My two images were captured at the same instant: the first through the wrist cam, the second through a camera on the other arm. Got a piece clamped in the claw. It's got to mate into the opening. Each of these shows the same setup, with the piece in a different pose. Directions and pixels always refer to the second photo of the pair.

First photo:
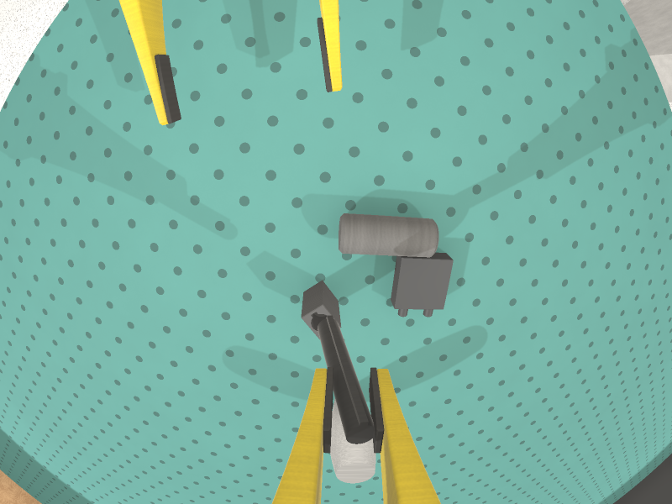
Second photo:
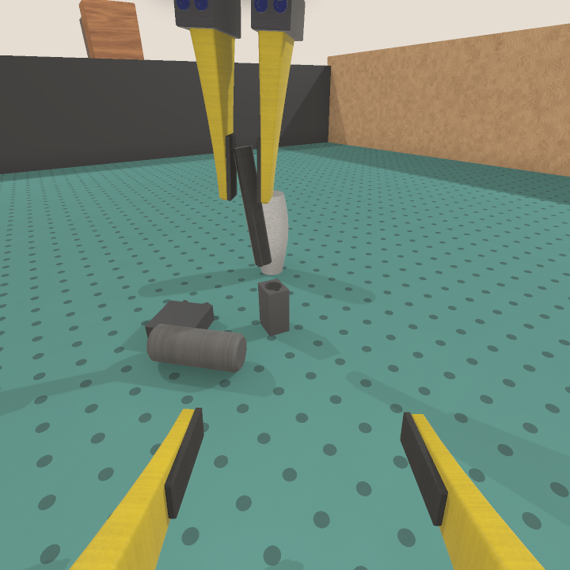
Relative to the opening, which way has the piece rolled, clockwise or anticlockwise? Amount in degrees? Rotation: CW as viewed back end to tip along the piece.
clockwise, 40°
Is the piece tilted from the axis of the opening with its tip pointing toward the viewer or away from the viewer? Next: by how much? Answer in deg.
toward, 4°
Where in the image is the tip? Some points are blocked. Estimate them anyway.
(263, 262)
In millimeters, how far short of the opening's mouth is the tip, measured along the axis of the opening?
22.7 mm

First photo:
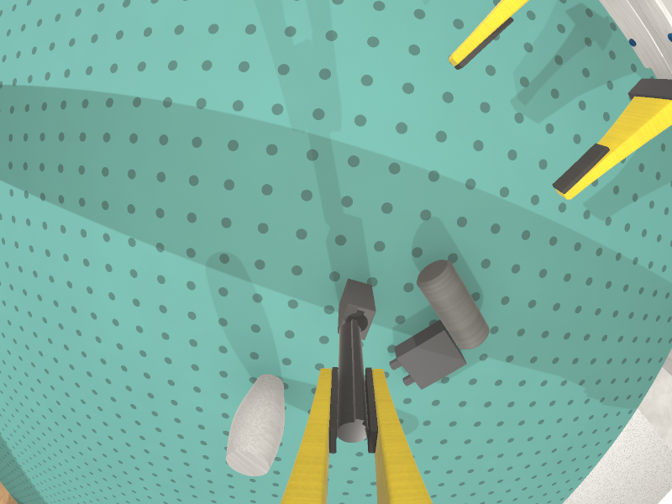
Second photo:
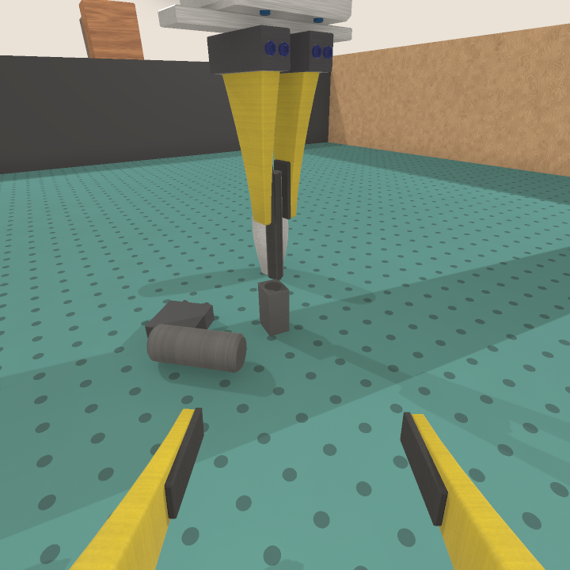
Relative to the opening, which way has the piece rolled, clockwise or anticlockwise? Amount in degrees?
clockwise, 2°
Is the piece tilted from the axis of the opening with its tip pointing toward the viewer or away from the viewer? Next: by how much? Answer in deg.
0°
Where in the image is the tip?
(275, 275)
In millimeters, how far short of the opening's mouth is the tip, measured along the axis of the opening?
6.5 mm
